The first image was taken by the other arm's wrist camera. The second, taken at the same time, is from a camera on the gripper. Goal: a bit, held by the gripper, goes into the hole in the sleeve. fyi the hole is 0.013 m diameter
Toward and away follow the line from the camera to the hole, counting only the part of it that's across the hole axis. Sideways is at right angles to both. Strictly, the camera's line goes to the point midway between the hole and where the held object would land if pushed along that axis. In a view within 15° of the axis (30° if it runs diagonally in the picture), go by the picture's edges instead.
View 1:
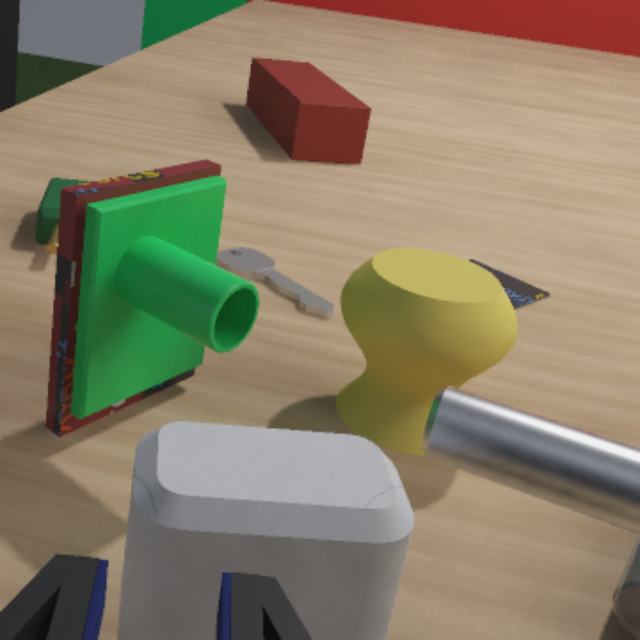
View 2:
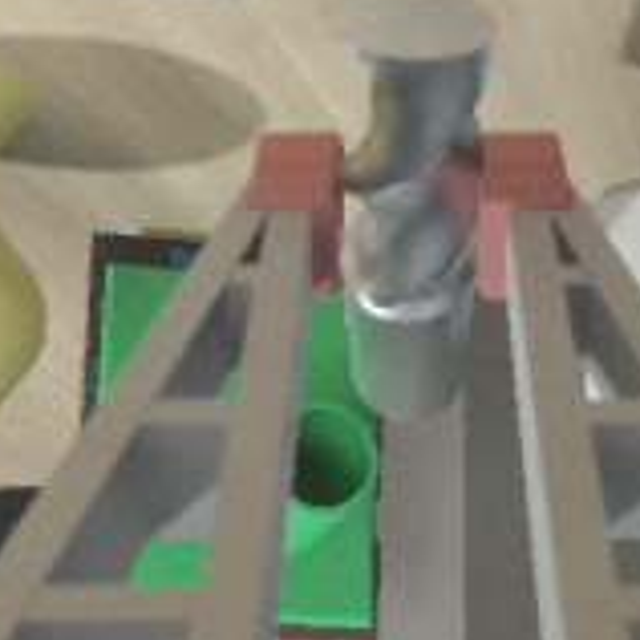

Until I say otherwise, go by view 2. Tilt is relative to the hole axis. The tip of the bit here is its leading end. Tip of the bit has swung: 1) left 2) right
2
